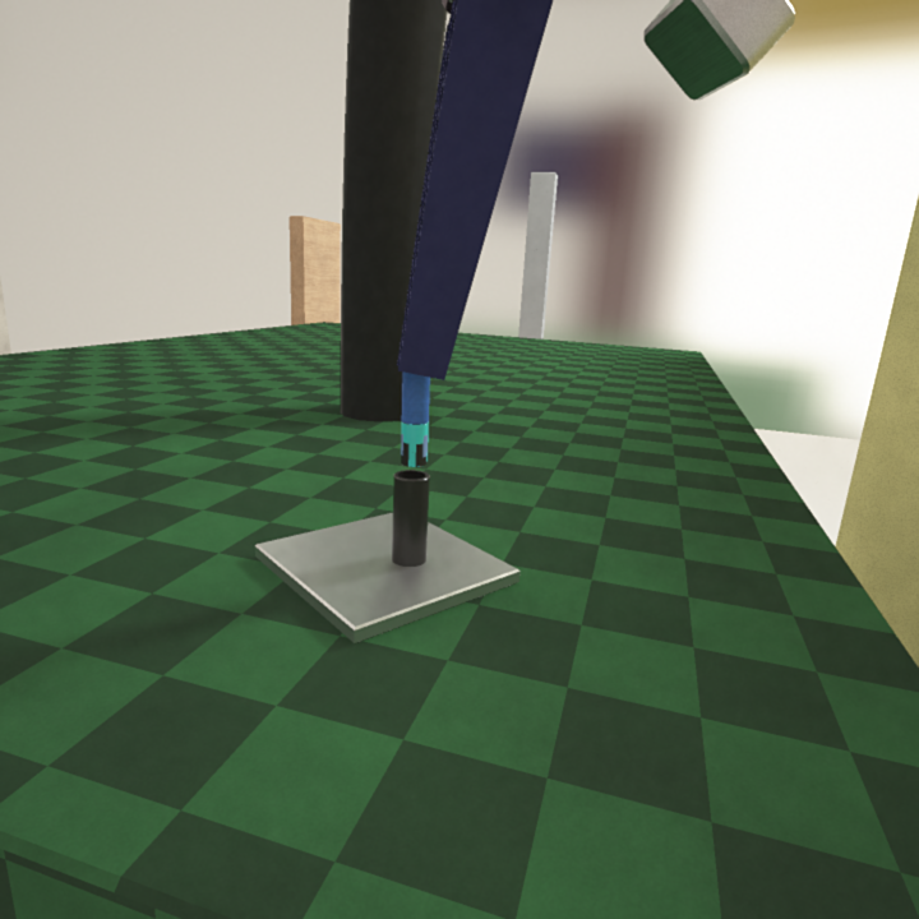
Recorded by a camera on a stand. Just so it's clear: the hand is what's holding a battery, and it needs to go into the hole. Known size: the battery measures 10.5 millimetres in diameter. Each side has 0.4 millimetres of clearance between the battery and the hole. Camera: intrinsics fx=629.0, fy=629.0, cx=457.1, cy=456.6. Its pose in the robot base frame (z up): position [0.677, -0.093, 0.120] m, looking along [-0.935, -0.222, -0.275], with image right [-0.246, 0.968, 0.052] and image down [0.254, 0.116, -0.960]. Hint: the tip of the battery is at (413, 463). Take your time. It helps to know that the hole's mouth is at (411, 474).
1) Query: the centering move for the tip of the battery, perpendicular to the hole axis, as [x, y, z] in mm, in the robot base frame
[-0.1, -0.7, 0.0]
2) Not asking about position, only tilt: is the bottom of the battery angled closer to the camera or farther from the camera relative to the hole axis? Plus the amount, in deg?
2° farther
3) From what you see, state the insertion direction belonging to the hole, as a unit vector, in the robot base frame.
[0.00, 0.00, -1.00]
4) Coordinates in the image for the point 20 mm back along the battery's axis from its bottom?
(415, 414)
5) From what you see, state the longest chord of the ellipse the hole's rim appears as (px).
28
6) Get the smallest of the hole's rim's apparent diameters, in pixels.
9
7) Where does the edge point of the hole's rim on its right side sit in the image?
(425, 475)
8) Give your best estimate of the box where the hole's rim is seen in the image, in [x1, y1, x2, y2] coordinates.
[397, 470, 425, 479]
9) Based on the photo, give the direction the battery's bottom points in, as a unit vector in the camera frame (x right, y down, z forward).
[-0.05, 0.95, 0.30]
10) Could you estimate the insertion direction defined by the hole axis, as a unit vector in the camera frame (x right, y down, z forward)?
[-0.05, 0.96, 0.27]
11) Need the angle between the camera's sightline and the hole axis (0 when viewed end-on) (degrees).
72
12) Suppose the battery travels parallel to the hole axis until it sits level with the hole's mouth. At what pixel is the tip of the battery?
(413, 475)
